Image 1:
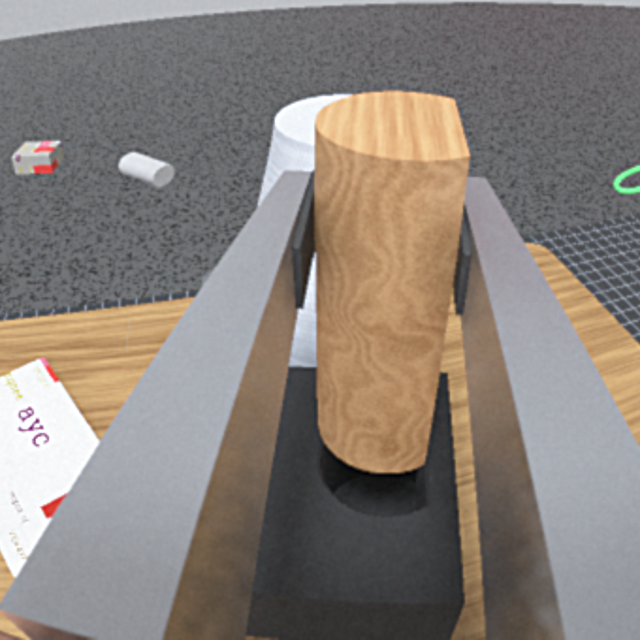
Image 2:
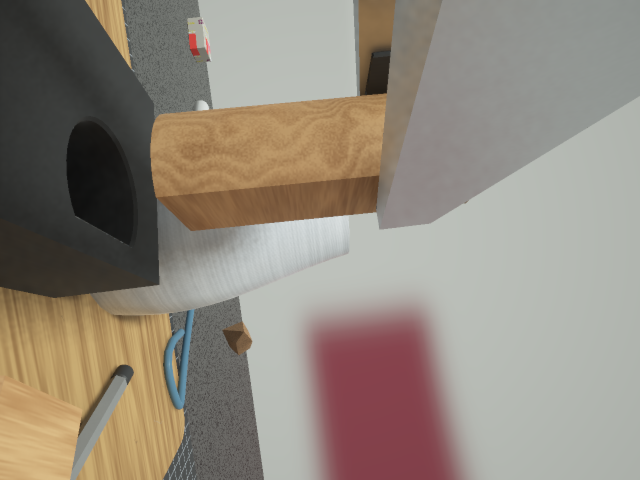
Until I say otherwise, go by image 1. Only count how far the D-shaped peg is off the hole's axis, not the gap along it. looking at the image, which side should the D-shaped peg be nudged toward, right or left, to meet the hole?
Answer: right
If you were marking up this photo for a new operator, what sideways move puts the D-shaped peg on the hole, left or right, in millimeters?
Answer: Right, 1.0 mm
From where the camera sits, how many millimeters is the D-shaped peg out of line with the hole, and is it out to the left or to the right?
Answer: 1.0 mm, to the left
